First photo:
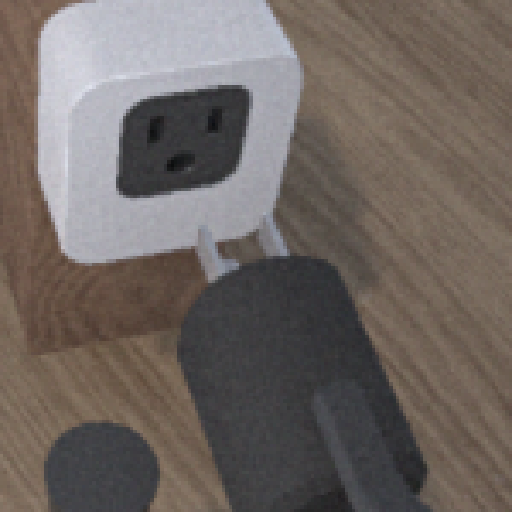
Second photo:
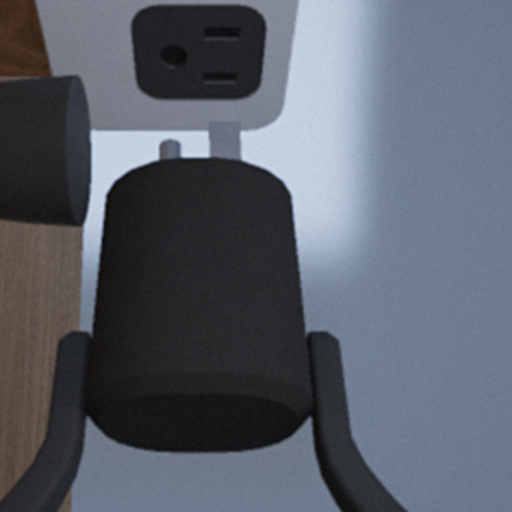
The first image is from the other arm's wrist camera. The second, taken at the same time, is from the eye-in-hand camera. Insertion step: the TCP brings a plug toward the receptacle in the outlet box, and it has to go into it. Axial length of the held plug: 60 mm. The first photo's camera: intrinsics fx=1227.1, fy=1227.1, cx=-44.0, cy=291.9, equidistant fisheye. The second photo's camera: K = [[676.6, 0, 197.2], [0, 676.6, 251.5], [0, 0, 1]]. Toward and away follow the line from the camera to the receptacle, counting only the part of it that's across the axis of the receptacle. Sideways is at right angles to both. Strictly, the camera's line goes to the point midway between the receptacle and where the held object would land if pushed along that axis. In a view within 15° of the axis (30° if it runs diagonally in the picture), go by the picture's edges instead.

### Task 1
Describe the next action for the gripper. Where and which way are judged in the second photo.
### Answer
It's lined up and straight, so guide it straight in.
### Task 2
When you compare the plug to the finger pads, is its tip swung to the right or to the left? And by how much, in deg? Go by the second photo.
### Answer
0 degrees
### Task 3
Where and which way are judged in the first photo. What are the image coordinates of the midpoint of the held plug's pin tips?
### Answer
(228, 246)
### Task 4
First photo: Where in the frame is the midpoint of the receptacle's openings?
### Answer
(184, 143)
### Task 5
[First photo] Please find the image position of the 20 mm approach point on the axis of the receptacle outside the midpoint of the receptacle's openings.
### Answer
(215, 216)
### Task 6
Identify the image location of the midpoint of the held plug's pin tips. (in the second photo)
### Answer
(198, 144)
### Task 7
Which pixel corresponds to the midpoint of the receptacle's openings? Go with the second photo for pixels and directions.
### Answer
(198, 56)
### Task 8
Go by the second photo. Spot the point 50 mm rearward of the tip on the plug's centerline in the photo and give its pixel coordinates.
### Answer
(198, 365)
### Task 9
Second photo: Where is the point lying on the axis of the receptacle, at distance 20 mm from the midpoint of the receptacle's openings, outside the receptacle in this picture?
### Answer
(198, 118)
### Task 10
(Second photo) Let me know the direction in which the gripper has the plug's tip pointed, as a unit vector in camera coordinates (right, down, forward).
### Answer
[0.00, -0.83, 0.56]
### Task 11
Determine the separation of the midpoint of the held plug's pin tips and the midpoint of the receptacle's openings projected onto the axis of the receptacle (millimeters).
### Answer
28 mm
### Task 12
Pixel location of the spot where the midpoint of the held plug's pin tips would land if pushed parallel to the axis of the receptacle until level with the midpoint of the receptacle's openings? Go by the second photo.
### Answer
(198, 56)
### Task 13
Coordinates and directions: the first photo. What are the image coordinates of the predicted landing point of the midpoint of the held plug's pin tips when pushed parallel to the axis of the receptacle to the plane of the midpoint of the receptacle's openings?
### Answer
(184, 143)
